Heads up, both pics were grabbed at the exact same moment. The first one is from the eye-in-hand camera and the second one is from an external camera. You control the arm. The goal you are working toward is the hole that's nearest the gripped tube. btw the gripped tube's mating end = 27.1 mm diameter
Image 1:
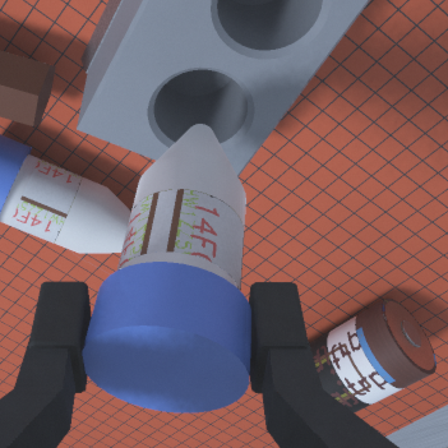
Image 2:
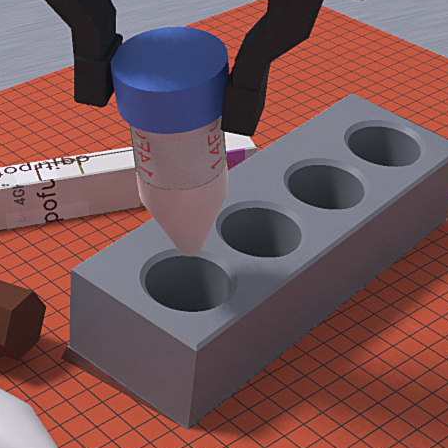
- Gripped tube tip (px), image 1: x=201, y=133
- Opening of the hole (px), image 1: x=201, y=113
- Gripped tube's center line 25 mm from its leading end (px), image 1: x=191, y=199
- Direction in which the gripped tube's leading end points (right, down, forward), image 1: [0.13, -0.66, 0.74]
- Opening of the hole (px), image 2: x=188, y=278
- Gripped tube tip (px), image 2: x=190, y=249
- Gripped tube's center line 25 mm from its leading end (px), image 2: x=183, y=187
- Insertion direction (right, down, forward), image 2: [-0.09, 0.78, 0.62]
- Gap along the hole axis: 11.2 mm
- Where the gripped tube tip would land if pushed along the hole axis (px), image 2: x=187, y=276
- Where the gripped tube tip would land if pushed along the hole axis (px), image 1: x=199, y=110
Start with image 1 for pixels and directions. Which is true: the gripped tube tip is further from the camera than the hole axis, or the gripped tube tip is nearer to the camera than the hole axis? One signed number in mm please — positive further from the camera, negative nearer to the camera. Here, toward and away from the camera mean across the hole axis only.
-1.2
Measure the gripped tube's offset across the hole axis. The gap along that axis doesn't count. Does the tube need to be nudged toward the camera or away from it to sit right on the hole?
Away from it
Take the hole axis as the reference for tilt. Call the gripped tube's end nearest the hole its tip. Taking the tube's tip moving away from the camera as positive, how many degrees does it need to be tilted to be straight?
4°
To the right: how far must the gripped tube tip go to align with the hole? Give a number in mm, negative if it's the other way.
0.4
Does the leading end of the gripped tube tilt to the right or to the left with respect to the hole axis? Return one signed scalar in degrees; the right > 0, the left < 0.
9
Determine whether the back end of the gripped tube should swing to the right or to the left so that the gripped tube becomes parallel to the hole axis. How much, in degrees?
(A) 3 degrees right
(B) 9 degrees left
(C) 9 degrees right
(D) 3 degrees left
C
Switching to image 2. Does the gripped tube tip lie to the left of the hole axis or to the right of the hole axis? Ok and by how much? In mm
0.3 mm left
